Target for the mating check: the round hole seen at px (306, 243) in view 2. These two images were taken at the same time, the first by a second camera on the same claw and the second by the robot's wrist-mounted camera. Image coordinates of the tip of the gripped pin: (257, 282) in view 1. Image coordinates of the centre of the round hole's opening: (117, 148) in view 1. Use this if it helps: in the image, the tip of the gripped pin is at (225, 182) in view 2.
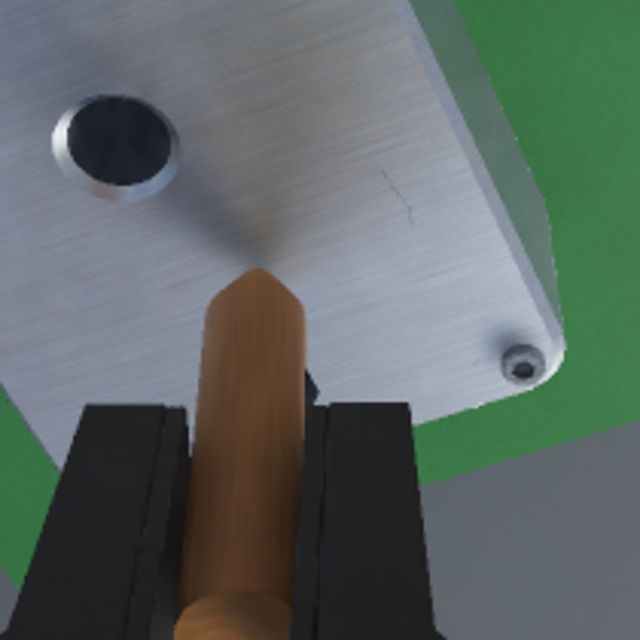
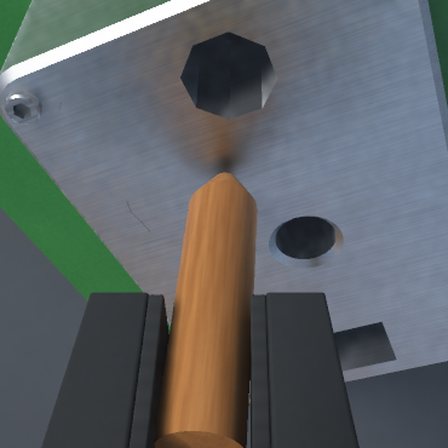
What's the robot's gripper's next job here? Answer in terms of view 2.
Tilt the gripped pin's rear end 3° right, pivoting on its leading end. Shift the gripped pin 13.6 mm right and 17.4 mm farther from the camera. Then push it straight in.
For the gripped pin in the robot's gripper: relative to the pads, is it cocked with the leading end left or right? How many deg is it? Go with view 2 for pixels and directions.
3° right
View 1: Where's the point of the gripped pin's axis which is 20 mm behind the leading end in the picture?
(250, 406)
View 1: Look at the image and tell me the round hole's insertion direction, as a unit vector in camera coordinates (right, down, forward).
[0.01, -0.46, 0.89]
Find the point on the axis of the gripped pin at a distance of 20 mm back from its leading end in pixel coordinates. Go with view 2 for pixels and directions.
(216, 272)
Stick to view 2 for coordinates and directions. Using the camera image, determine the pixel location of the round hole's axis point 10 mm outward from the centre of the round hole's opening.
(309, 283)
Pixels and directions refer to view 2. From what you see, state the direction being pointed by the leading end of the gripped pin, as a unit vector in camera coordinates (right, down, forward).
[0.05, -0.77, 0.64]
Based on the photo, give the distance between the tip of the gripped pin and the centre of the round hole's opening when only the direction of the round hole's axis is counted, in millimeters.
2.1
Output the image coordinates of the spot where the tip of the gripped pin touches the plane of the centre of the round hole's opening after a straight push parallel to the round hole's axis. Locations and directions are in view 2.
(225, 173)
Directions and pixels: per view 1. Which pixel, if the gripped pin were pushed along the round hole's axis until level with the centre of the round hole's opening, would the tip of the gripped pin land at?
(259, 270)
